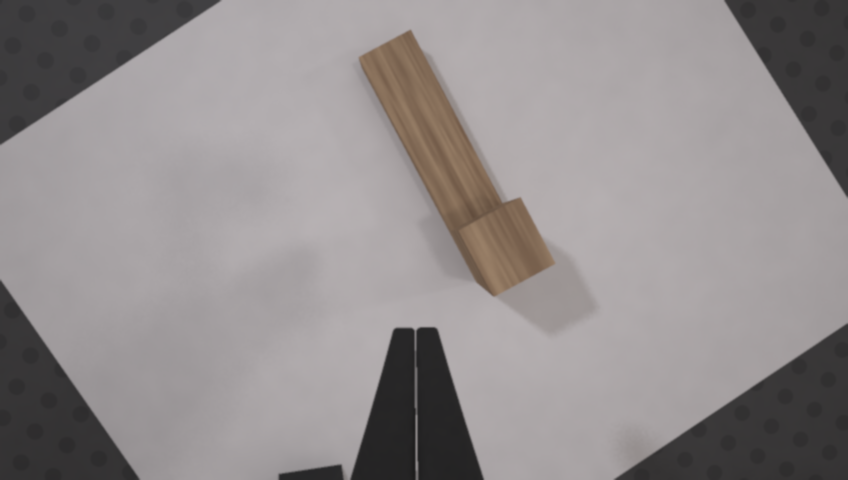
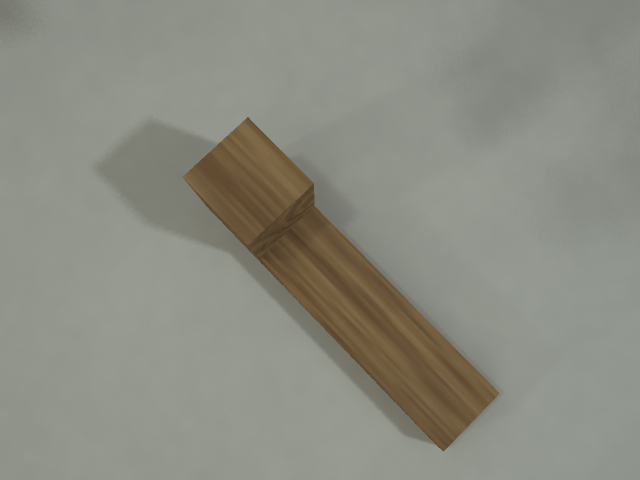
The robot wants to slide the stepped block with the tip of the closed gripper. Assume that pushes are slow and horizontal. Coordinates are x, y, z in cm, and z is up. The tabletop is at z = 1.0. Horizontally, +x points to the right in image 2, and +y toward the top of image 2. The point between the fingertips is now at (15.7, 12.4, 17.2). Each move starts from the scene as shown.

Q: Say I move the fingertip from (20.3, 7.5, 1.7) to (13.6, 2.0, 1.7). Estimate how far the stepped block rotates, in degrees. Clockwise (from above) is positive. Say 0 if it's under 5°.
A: 49

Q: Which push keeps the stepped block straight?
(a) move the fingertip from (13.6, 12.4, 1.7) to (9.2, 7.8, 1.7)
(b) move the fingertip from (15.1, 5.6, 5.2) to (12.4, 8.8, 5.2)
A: (b)
